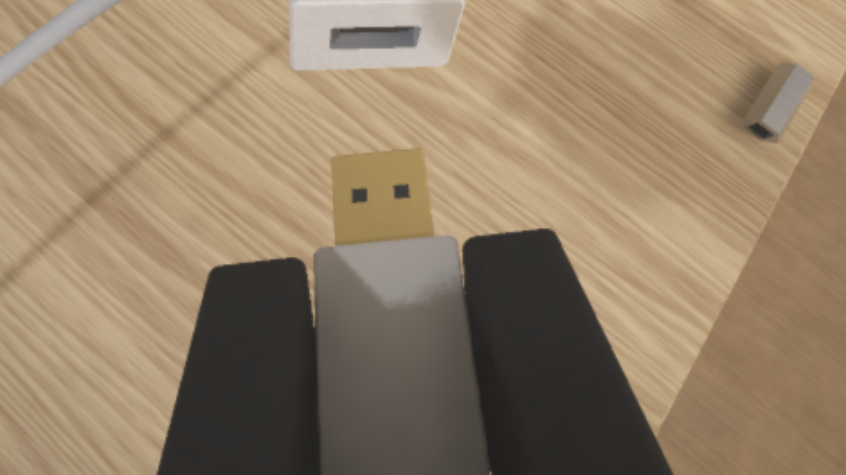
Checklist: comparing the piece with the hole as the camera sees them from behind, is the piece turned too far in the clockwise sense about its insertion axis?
No
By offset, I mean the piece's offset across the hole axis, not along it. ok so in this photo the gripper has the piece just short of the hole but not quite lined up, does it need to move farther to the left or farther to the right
farther to the right
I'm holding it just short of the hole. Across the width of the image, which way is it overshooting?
To the left.
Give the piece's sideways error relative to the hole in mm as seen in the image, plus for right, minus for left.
-1 mm
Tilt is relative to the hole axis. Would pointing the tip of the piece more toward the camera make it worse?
Yes
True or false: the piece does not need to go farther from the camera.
True
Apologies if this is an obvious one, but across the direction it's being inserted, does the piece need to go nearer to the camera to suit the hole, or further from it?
nearer
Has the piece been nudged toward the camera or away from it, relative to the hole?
Away from it
